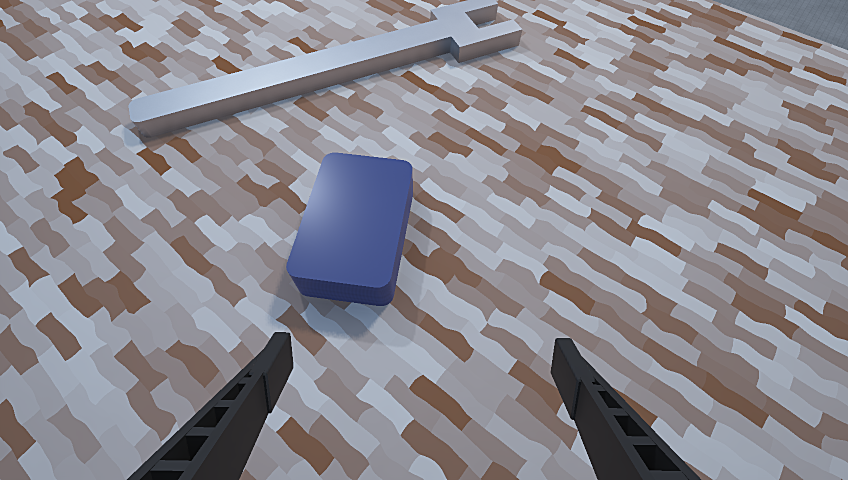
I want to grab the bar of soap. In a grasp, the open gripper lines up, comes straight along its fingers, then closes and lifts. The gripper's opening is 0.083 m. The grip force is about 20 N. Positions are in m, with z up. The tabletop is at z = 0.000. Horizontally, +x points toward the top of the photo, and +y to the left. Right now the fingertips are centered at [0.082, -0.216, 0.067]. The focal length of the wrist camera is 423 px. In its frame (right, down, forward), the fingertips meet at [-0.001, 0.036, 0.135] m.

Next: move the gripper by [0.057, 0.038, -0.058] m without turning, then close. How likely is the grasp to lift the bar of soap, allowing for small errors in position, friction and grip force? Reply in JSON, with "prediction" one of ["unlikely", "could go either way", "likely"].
{"prediction": "likely"}
